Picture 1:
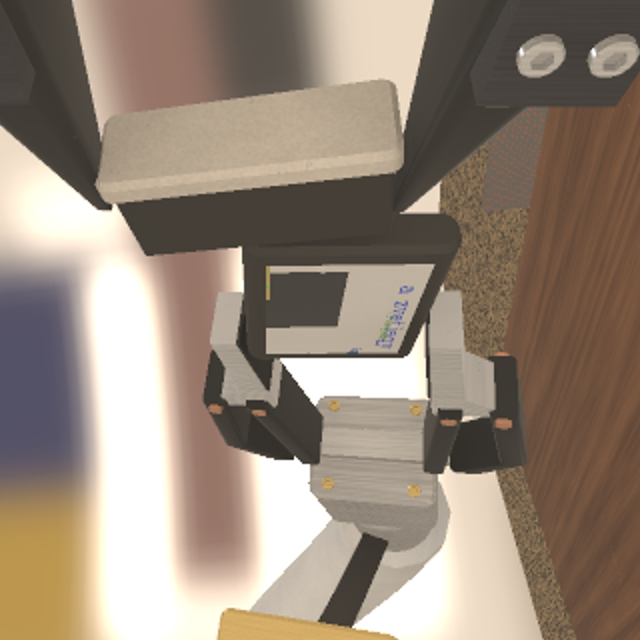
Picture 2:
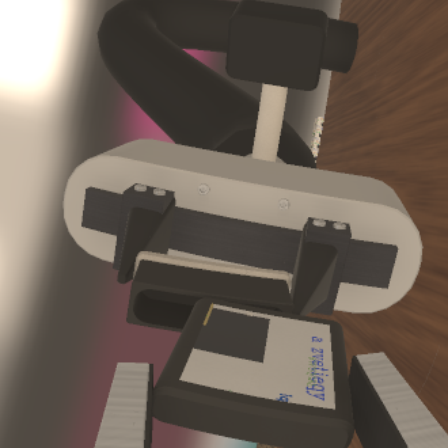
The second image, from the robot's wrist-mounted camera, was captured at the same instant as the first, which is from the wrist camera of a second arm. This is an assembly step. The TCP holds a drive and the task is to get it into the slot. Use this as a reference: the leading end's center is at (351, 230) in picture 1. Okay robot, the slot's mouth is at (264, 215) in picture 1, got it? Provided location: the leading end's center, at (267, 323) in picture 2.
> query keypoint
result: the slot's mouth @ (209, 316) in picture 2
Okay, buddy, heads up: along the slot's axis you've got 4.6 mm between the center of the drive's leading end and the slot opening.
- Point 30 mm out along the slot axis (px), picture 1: (283, 288)
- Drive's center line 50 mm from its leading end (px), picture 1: (329, 339)
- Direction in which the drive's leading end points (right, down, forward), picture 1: [-0.04, -0.47, -0.88]
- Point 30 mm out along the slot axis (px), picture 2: (207, 368)
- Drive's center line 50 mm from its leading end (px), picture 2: (251, 419)
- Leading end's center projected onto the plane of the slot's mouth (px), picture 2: (266, 316)
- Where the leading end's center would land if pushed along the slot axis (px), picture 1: (350, 216)

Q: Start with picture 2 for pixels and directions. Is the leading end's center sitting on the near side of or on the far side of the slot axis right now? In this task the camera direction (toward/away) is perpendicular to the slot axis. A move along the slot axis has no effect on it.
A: Far side

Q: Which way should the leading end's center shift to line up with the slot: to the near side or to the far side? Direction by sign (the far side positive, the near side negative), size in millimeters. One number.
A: -1.7

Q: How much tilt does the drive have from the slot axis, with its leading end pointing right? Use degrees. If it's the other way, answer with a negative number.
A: 8

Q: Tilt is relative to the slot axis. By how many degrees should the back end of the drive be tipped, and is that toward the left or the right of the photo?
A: 8°, toward the right.

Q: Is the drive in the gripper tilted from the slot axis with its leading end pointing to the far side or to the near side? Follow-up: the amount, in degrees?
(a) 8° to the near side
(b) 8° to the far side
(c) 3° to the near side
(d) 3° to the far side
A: d

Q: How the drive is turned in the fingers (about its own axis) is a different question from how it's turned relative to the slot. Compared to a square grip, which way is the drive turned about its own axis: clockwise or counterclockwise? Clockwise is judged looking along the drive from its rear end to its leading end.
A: Clockwise

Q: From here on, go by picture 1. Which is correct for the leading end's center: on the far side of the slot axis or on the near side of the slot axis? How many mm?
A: Near side, 4.2 mm

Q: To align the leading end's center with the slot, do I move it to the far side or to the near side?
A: Far side
